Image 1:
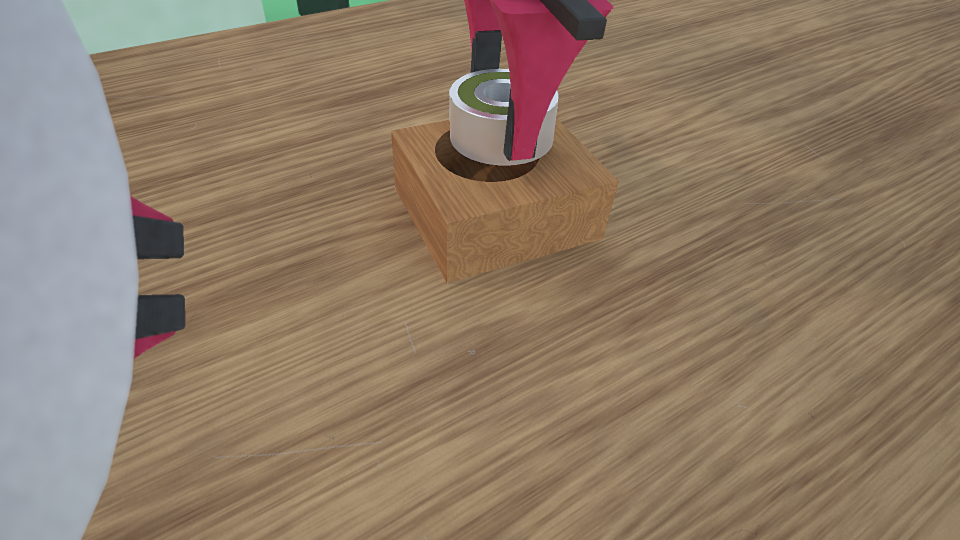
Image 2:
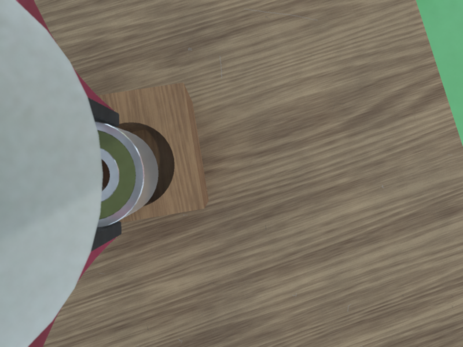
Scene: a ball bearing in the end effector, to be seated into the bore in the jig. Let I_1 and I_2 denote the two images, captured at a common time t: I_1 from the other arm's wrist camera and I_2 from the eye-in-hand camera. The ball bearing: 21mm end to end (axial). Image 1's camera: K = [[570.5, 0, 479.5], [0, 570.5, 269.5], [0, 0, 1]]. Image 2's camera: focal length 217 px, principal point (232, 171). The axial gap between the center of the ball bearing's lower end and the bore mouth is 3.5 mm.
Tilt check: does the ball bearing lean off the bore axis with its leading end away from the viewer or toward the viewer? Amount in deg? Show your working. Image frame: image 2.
If it were straight, the ball bearing would be seen about 27° from end-on
It's seen about 26° from end-on
Its rear end leans 27 - 26 = 1° toward the viewer, so its leading end points away from the viewer
=> away, 1°

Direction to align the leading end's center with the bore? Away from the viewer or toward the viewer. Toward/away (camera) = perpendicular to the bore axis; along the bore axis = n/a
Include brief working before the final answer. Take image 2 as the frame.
Image 2: leading end at (113, 173), bore at (131, 165)
Image 1: leading end at (501, 136), bore at (487, 150)
Let g be the gap along the axis, d the offset away from image 2's camera, and s the offset downward in image 2
s ≈ 4.4 mm
In image 2 it looks 7.9 mm out along the axis: 0.39 g + 0.92 d - 0.04 s = 7.9
In image 1 it looks 6.3 mm out along the axis: 0.84 g + 0.15 d + 0.53 s = 6.3
Solving: g = 3.4 mm, d = 7.3 mm
=> toward
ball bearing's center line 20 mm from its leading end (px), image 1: (503, 94)
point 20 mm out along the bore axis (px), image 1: (490, 109)
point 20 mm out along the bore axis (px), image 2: (111, 163)
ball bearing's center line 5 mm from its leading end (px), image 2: (108, 173)
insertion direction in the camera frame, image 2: [-0.03, 0.00, 1.00]
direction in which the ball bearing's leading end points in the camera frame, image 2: [-0.05, -0.03, 1.00]
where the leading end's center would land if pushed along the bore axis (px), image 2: (117, 173)
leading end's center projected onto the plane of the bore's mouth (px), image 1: (501, 143)

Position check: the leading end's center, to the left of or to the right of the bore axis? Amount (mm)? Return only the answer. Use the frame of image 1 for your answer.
right, 5.8 mm
